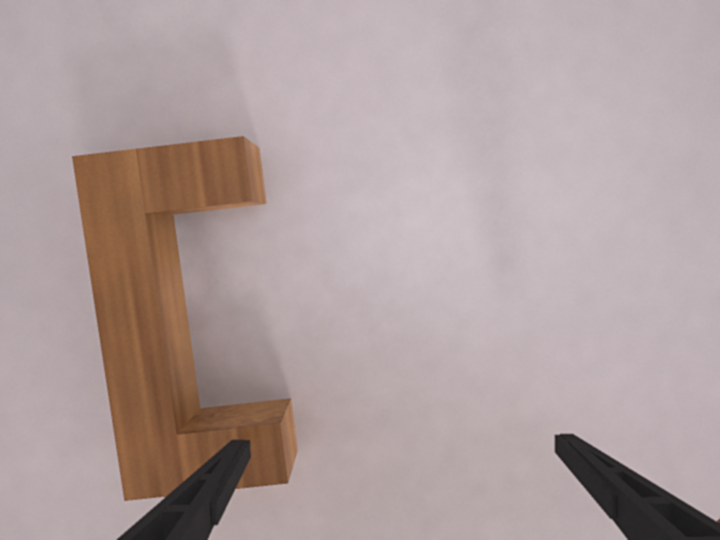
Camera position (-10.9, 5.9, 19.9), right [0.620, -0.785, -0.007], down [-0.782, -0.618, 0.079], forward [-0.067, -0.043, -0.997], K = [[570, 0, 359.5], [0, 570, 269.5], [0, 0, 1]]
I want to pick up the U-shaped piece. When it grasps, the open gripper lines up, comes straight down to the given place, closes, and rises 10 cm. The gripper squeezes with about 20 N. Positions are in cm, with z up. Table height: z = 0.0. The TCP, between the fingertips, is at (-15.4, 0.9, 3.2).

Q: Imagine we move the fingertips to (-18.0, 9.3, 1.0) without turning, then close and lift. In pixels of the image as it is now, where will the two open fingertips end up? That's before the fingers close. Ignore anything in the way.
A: (17, 329) and (287, 324)

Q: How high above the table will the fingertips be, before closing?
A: 1.0 cm

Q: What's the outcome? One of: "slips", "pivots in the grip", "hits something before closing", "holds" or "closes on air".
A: holds

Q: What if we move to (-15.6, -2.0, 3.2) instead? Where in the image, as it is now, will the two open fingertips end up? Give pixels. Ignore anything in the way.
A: (321, 510) and (623, 505)
